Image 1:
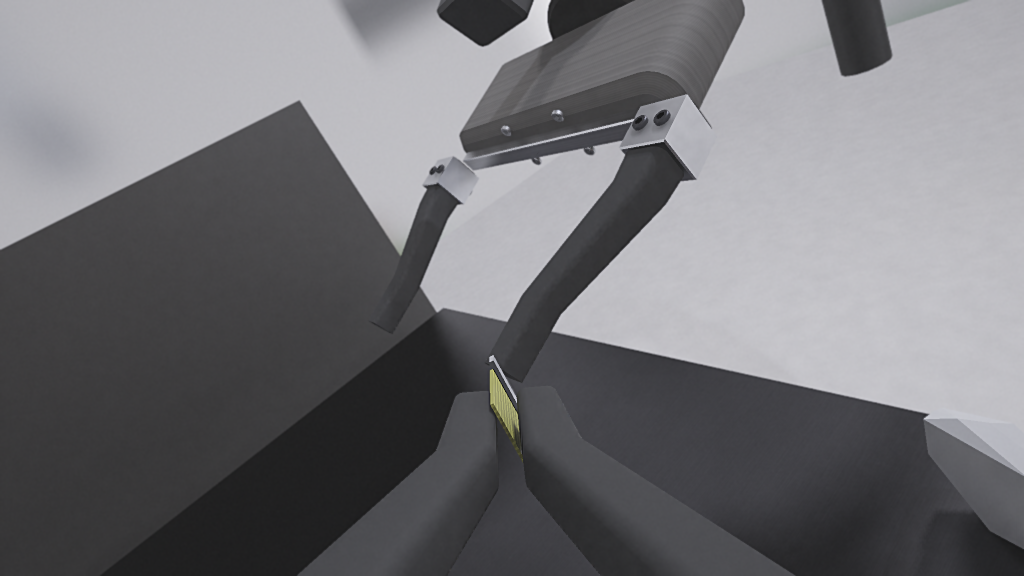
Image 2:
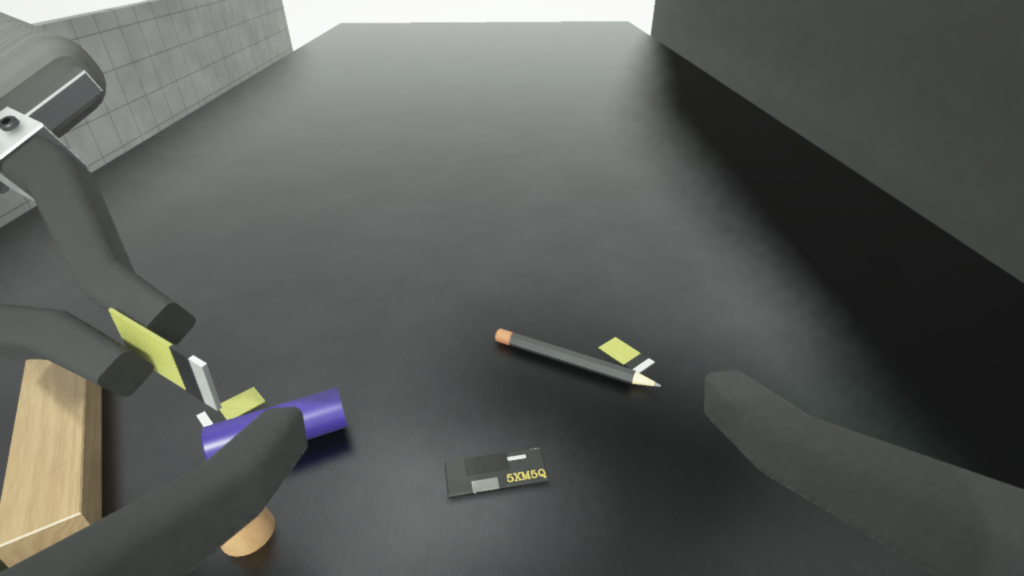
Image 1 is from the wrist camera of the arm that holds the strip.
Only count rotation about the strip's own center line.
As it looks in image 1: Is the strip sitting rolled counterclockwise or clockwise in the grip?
counterclockwise
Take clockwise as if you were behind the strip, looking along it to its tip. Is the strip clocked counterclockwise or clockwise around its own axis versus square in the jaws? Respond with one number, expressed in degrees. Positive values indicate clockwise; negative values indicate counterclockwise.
-23.2
